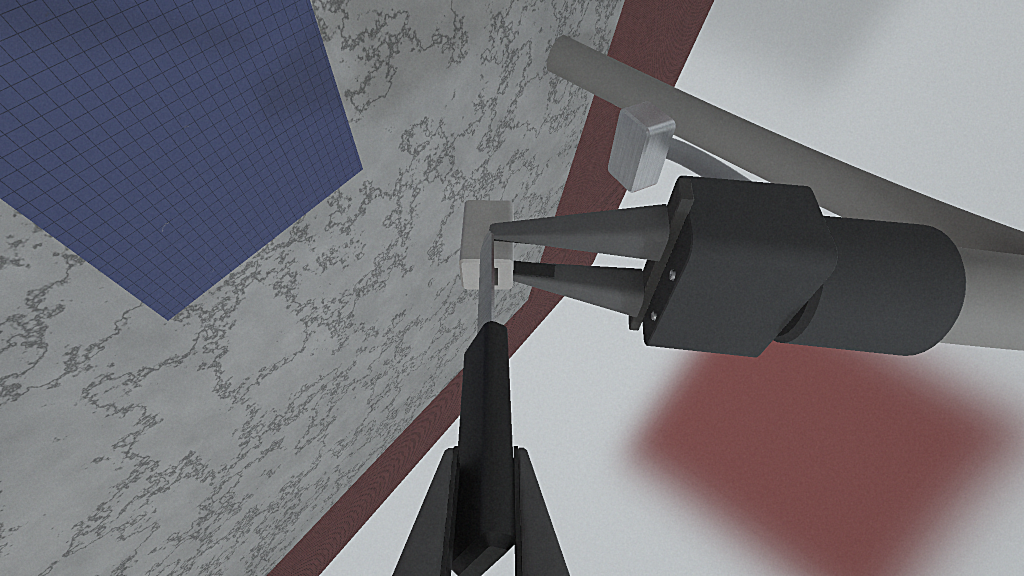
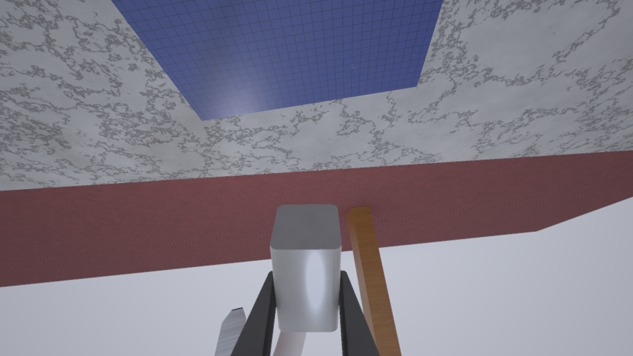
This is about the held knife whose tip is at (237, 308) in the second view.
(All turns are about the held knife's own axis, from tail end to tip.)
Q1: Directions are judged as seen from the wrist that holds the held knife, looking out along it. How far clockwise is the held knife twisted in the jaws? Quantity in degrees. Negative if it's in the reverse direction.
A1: 29
